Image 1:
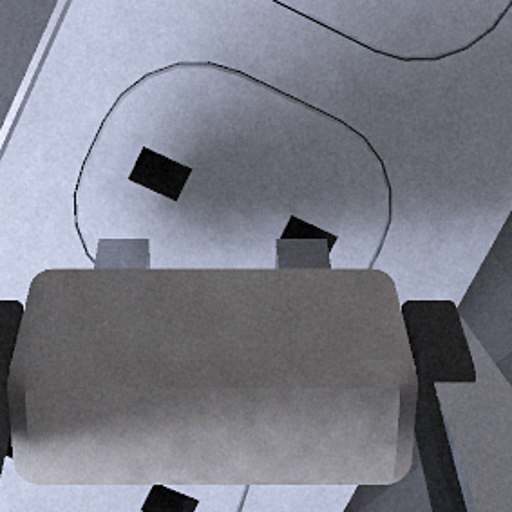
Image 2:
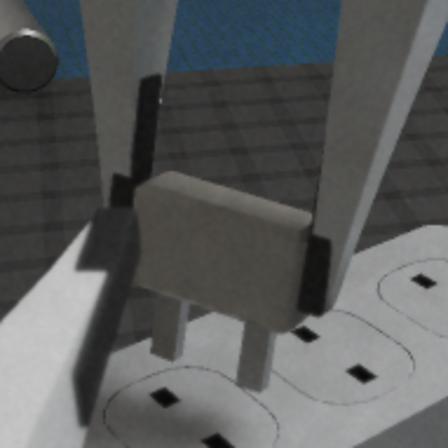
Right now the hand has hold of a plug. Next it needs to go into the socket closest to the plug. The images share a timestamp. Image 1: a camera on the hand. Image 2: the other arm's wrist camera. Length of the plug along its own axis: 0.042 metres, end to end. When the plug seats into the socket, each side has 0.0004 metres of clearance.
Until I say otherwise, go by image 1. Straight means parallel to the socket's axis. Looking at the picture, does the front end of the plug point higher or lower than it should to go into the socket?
higher
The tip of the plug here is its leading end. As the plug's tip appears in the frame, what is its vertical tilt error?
Tip tilted up
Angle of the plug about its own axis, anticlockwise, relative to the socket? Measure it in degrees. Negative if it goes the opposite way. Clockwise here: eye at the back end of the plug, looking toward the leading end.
26
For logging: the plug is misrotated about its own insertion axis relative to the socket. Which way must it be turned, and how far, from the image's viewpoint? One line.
clockwise 26 degrees
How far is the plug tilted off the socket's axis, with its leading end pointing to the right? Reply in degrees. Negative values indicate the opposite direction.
4
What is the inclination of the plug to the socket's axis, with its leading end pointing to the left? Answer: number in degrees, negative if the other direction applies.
-4
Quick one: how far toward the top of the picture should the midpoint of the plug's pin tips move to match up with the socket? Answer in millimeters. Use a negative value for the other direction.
2.1
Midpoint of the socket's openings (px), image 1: [234, 208]
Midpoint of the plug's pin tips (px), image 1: [212, 251]
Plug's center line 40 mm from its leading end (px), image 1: [212, 424]
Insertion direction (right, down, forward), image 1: [-0.07, -0.33, 0.94]
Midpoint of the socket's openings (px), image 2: [190, 420]
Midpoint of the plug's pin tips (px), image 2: [208, 371]
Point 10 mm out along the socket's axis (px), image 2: [189, 385]
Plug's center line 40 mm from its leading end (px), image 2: [231, 207]
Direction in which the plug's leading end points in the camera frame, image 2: [-0.17, 0.91, 0.37]
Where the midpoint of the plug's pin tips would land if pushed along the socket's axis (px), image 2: [210, 419]
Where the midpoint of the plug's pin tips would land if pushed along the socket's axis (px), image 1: [204, 224]
